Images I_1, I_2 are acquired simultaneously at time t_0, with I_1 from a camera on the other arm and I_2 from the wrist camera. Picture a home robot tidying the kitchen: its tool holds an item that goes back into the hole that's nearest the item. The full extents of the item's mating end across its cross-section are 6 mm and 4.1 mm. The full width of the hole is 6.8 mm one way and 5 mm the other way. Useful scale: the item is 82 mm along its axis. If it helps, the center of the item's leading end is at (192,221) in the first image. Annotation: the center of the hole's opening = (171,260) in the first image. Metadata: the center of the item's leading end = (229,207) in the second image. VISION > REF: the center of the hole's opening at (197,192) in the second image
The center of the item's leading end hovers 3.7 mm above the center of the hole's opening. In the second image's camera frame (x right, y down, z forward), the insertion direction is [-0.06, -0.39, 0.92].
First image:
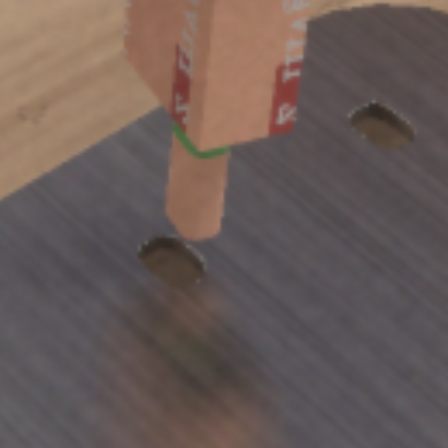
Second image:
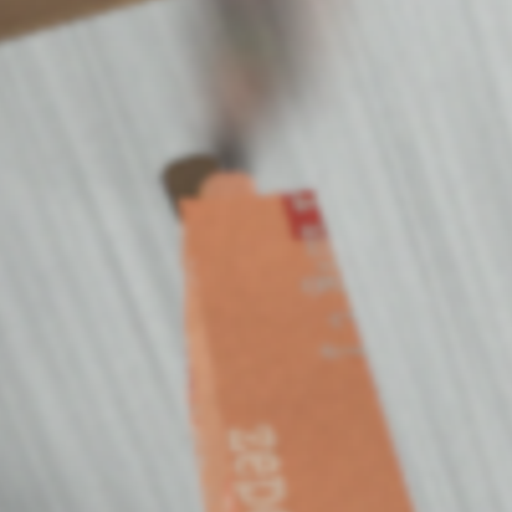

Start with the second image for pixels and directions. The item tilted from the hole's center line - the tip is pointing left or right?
Left
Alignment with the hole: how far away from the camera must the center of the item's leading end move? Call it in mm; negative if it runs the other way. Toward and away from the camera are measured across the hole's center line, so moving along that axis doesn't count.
+1.0
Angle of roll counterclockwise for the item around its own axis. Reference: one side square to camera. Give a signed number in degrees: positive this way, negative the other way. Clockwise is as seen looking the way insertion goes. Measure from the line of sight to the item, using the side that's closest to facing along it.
-10
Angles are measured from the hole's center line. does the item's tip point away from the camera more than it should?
yes
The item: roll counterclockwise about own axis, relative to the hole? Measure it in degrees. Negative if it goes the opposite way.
-16
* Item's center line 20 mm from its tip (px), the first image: (210,49)
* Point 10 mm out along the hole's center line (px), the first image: (175,190)
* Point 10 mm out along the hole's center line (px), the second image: (195,264)
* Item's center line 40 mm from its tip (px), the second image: (294,488)
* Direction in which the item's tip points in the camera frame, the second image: [-0.17, -0.27, 0.95]
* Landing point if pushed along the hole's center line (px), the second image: (230,181)
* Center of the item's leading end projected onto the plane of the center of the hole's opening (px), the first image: (191,246)
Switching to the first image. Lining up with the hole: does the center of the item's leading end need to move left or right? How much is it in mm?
Left, 1.8 mm
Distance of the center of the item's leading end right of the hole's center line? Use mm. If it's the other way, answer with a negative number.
+1.8
